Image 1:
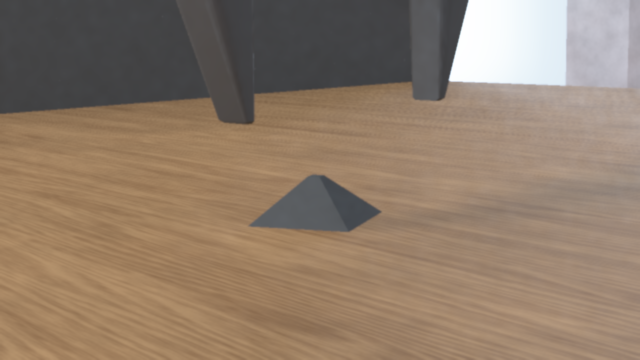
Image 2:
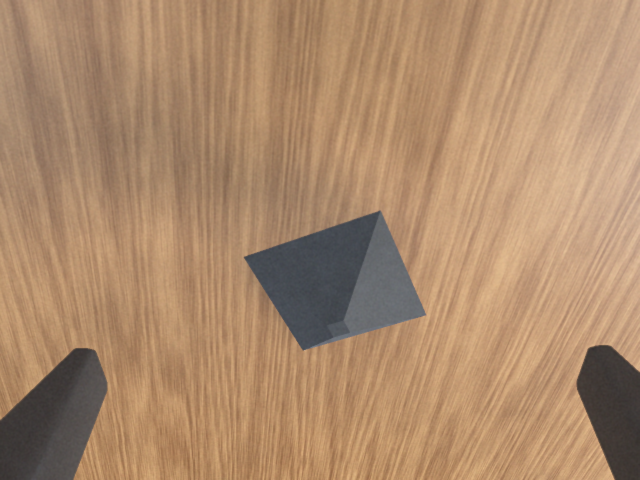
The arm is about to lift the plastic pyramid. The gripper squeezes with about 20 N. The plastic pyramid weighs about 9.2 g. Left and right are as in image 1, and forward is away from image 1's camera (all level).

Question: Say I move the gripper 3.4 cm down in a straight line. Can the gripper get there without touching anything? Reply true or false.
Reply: true
